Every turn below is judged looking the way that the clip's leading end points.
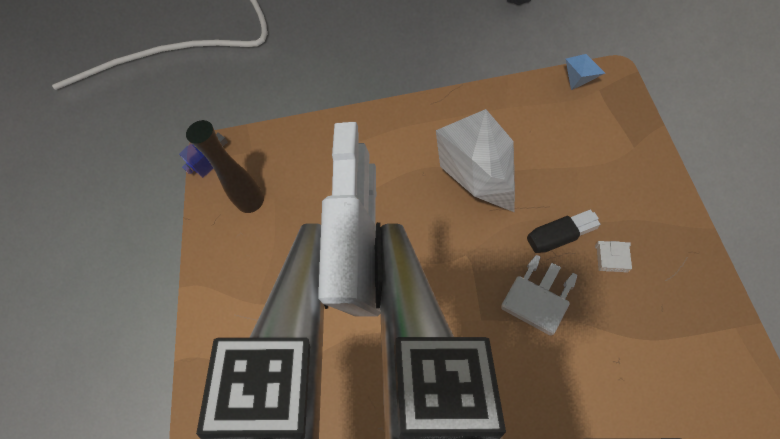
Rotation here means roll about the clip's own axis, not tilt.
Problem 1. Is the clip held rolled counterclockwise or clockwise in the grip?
counterclockwise
